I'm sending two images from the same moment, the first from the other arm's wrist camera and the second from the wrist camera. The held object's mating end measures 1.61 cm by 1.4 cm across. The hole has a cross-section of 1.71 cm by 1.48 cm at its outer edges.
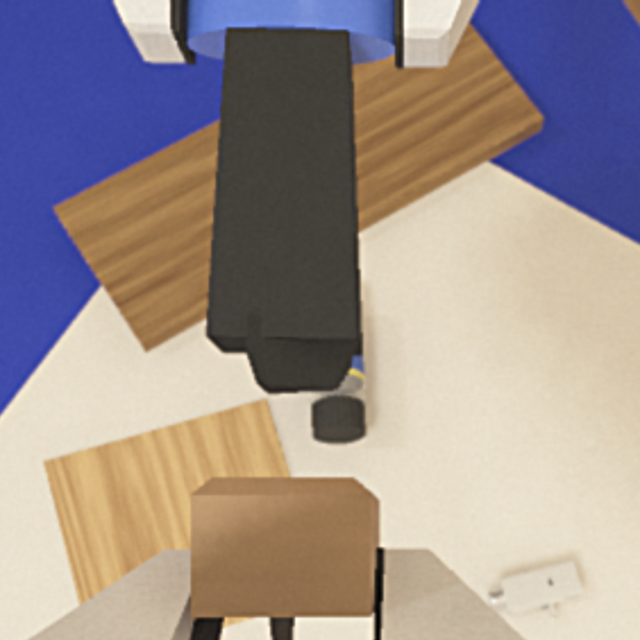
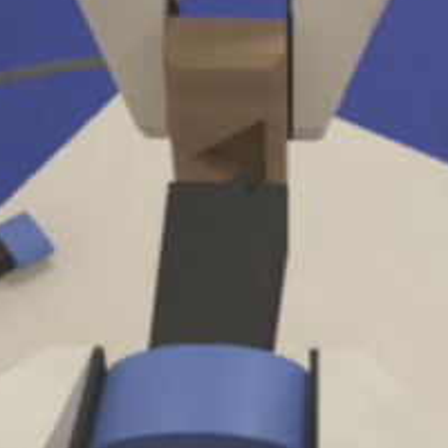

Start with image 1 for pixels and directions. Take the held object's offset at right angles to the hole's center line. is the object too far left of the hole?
no

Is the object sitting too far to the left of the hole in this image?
No

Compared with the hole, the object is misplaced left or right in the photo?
Right
